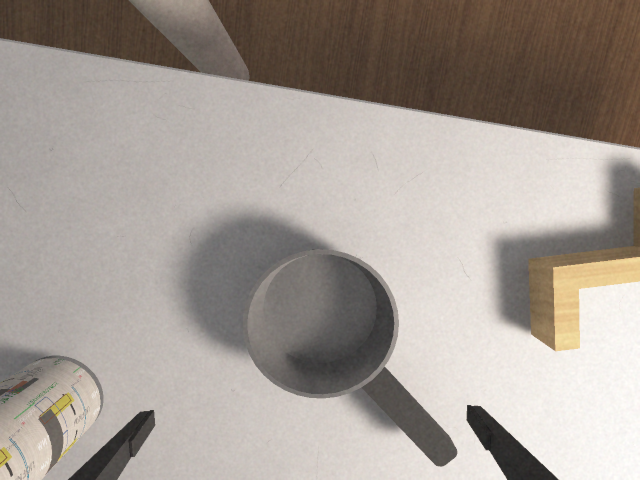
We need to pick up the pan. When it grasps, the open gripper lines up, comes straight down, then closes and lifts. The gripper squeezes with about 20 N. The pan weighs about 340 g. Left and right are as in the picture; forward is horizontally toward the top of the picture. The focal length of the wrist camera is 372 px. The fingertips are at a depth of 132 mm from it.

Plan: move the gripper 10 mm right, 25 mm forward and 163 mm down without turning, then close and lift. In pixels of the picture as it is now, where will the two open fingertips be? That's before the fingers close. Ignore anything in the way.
(254, 257) and (396, 255)

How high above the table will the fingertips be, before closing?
19 mm

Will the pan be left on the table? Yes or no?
Yes

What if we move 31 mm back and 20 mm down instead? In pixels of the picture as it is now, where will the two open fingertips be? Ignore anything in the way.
(180, 455) and (442, 450)

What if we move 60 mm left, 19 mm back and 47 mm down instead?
(72, 393) and (301, 390)
